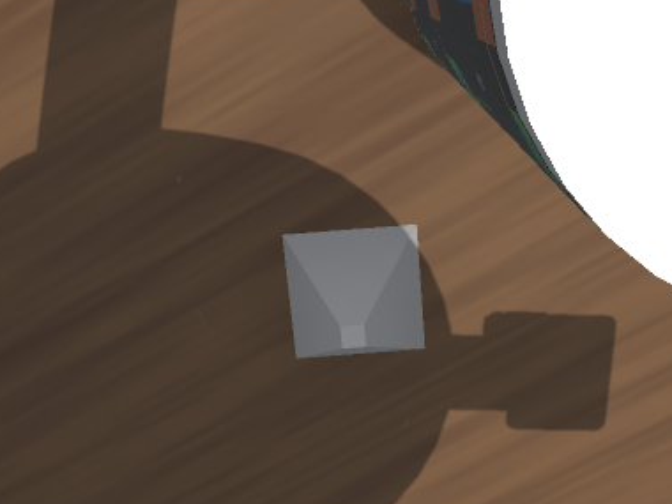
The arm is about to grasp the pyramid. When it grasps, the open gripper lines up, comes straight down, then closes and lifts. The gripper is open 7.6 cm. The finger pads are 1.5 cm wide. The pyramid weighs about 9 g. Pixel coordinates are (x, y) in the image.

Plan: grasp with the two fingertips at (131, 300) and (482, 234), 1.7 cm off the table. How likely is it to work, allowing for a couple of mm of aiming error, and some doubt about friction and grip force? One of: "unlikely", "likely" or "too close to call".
too close to call
